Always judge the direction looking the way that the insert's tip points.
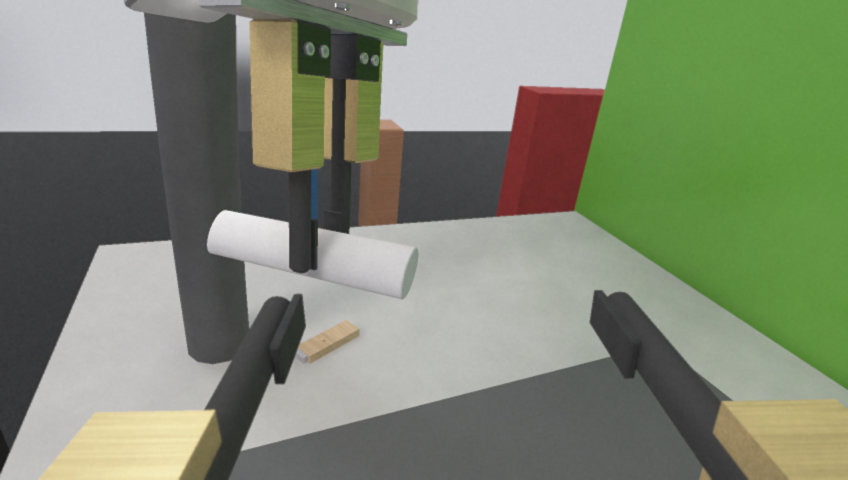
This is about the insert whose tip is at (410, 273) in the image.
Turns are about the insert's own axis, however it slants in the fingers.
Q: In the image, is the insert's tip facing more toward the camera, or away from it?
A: toward
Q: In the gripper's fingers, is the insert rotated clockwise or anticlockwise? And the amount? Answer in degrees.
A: 32 degrees anticlockwise
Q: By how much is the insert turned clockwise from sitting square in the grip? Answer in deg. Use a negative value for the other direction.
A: -32
